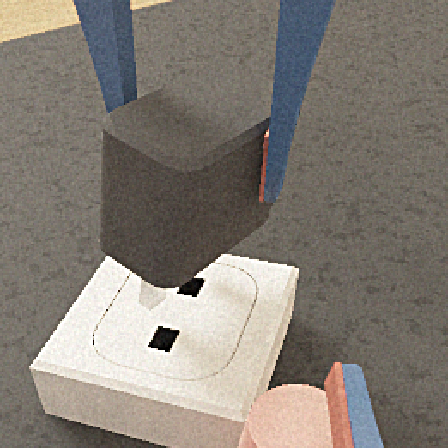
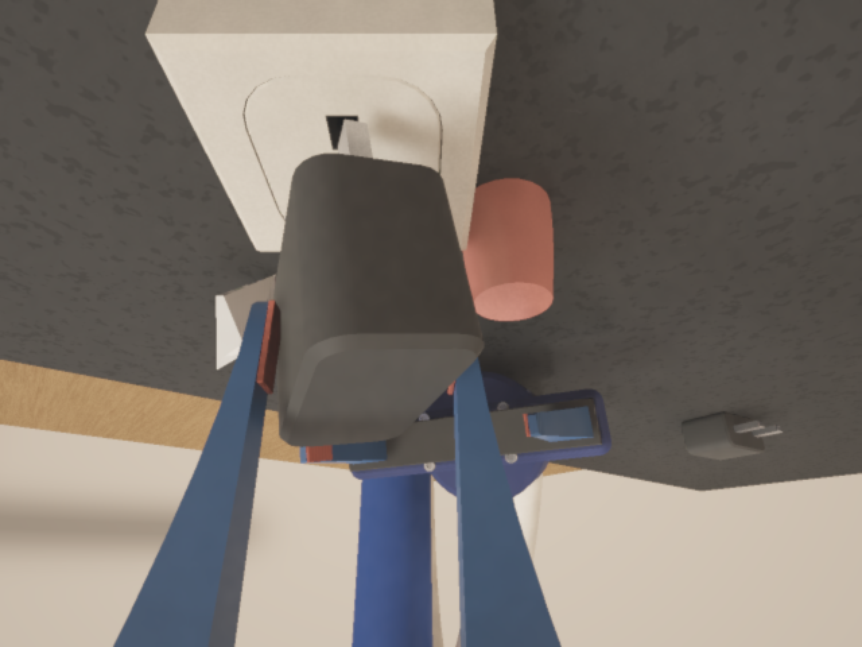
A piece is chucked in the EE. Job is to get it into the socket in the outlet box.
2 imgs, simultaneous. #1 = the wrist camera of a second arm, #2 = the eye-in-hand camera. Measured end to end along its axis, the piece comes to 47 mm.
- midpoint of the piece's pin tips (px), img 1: [178, 281]
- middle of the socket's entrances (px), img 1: [178, 311]
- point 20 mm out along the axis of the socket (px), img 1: [175, 249]
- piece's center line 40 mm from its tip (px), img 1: [203, 140]
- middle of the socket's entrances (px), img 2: [352, 174]
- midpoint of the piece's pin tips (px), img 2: [340, 177]
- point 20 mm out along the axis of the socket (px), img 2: [345, 253]
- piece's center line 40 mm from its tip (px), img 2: [363, 363]
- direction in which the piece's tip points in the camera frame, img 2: [-0.17, -0.88, 0.44]
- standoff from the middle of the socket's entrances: 5.7 mm
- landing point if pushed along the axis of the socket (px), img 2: [342, 156]
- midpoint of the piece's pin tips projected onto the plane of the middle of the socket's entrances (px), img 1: [179, 298]

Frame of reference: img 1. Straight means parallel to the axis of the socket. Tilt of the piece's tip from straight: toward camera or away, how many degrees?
Away, 3.3°

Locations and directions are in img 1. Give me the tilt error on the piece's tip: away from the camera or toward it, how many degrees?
Away from the camera, 3.3°

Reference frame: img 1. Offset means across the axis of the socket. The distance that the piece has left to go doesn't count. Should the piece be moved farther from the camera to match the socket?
No

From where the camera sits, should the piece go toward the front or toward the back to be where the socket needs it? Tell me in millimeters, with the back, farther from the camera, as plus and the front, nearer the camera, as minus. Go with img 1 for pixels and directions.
-5.3 mm

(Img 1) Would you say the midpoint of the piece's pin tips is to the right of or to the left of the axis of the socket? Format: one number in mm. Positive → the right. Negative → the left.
0.5

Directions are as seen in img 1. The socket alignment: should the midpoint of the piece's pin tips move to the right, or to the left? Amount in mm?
left, 0.5 mm

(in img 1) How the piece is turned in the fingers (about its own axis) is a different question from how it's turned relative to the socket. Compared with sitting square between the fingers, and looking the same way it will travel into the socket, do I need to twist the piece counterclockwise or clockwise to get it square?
counterclockwise

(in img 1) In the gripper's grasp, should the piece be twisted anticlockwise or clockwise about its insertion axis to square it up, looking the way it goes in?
Anticlockwise

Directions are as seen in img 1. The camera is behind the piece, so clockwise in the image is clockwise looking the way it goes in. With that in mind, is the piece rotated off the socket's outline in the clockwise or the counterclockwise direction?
It's rotated off in the clockwise direction.

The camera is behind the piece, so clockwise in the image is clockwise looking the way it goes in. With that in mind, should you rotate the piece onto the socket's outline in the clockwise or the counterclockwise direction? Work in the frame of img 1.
Rotate it in the counterclockwise direction.
